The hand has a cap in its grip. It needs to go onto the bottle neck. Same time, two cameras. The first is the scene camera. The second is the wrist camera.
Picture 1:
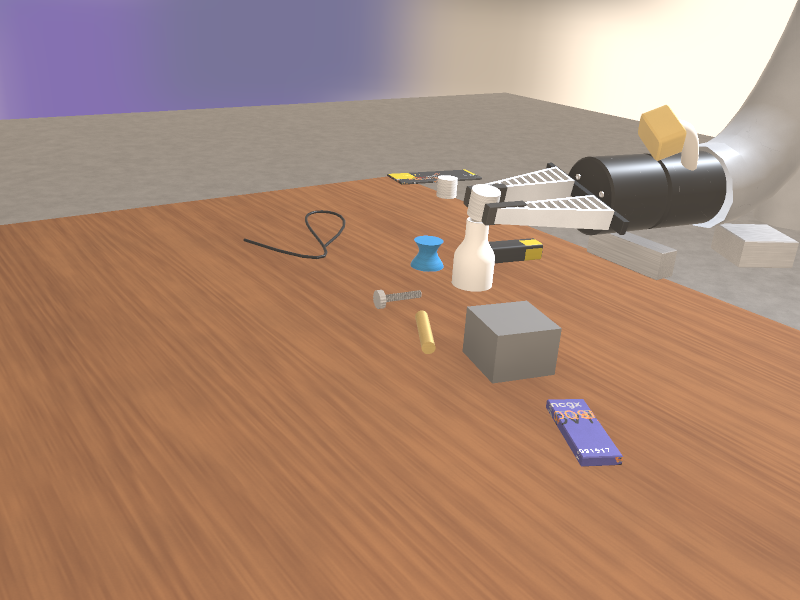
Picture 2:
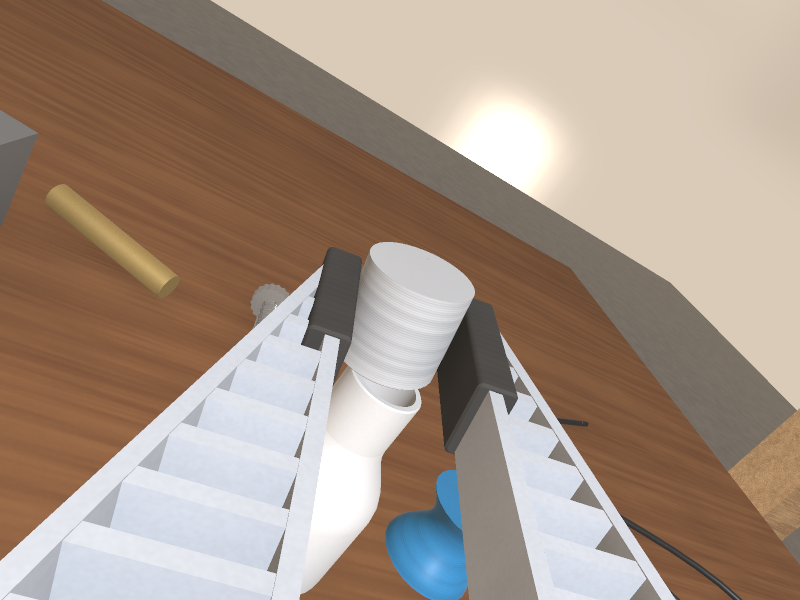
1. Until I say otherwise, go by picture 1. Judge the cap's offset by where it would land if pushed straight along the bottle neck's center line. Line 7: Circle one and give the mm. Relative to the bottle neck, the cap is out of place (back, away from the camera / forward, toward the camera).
Forward, toward the camera, 4 mm
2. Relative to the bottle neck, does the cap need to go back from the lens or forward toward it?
Back from the lens, 4 mm.
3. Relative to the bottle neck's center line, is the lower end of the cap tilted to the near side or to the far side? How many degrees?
Far side, 10°
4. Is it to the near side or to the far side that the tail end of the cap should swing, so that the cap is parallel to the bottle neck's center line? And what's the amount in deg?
Far side, 10°
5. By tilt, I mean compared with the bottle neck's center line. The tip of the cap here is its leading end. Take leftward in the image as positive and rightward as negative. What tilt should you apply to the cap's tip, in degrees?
-6°
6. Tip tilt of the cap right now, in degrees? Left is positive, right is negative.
+6°
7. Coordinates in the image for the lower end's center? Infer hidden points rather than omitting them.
(481, 215)
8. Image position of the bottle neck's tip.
(478, 219)
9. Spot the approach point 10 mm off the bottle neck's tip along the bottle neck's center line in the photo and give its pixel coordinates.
(479, 207)
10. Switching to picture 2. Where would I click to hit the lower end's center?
(383, 356)
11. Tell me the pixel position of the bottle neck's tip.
(387, 381)
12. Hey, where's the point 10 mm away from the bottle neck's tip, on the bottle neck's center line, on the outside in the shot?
(412, 349)
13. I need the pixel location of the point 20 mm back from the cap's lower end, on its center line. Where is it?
(419, 279)
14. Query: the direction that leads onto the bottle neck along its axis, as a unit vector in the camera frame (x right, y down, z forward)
[-0.55, 0.75, 0.38]
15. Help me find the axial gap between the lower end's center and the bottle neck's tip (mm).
5 mm
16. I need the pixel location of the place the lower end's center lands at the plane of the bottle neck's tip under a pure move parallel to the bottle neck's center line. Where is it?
(371, 372)
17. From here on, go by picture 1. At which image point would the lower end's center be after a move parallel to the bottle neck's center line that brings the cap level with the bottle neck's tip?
(480, 221)
